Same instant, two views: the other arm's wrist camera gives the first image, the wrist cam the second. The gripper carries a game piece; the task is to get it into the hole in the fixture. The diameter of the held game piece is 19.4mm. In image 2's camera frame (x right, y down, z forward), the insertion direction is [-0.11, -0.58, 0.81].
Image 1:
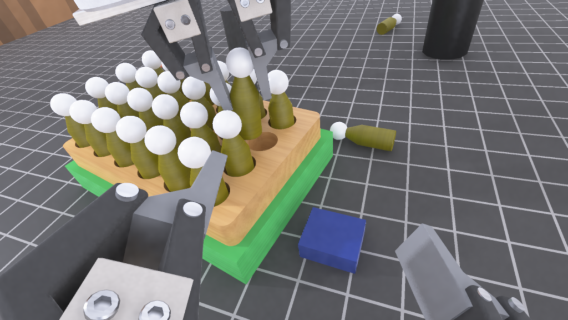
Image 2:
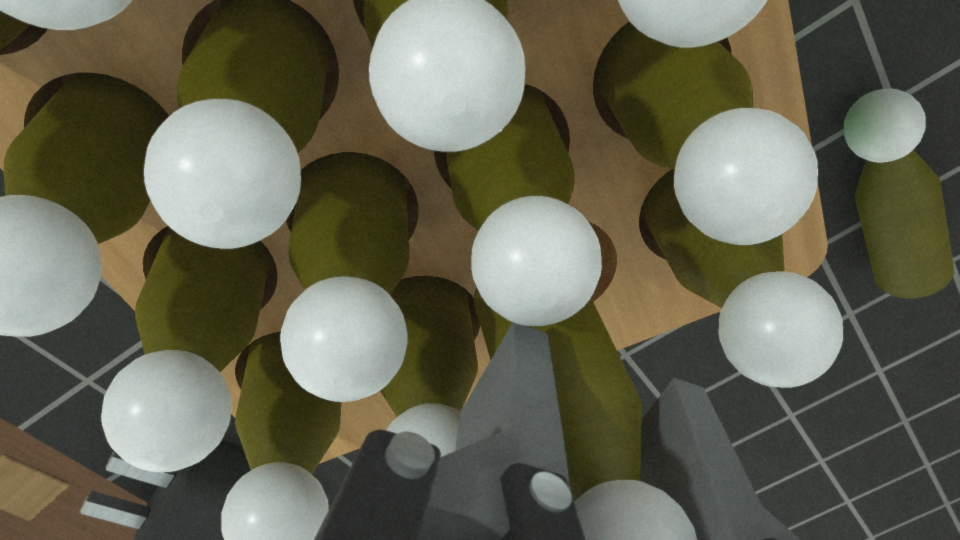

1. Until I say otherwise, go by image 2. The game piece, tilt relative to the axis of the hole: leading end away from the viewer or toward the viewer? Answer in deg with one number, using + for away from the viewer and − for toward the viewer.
-4

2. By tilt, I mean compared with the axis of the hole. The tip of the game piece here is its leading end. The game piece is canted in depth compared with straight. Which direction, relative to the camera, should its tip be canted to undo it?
Away from the camera

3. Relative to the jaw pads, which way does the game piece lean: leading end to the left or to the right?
Left

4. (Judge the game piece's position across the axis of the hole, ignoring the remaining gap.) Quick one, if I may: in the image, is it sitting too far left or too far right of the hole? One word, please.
left

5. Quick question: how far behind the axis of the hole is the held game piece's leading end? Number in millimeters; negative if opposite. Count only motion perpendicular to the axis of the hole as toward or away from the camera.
-5.4

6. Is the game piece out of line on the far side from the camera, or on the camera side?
On the camera side, 5.4 mm.

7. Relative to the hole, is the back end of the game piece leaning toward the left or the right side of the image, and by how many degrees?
Toward the right side, 4 degrees
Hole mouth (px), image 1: [262, 141]
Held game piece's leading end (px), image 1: [248, 132]
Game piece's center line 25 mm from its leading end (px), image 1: [245, 102]
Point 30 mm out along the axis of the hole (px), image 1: [255, 106]
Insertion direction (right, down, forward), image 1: [0.11, 0.74, 0.66]
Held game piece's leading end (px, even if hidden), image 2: [526, 290]
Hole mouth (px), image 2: [557, 269]
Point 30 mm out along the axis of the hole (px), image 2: [593, 377]
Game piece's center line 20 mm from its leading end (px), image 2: [557, 370]
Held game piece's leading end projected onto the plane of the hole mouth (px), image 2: [518, 257]
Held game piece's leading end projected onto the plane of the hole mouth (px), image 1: [251, 143]
